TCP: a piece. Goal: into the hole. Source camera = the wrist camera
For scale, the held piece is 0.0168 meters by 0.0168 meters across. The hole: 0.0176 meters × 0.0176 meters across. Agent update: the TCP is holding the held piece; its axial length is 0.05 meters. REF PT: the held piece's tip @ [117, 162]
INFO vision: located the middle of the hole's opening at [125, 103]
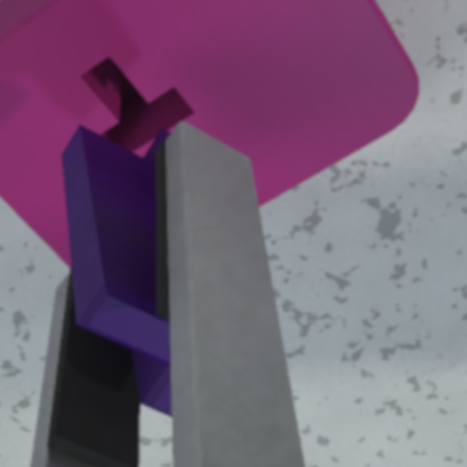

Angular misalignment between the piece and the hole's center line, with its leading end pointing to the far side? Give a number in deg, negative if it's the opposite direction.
10

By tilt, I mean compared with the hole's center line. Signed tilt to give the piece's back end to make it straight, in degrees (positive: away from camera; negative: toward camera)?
+10°

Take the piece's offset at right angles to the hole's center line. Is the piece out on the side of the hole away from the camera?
No

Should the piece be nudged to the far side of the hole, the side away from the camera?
Yes

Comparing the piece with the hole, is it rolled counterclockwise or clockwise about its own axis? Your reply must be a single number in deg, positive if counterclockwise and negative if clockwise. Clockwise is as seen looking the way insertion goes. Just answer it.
22

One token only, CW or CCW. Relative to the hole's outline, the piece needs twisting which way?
CW

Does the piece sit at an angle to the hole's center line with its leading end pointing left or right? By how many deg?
7° left

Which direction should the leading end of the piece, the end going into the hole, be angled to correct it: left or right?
right

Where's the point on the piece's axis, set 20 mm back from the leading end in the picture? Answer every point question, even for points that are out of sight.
[130, 217]

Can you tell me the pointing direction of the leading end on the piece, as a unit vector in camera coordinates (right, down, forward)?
[-0.13, -0.38, 0.92]

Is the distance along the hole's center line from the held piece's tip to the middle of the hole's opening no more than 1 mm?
No

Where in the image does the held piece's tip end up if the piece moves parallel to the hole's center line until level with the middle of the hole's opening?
[121, 99]
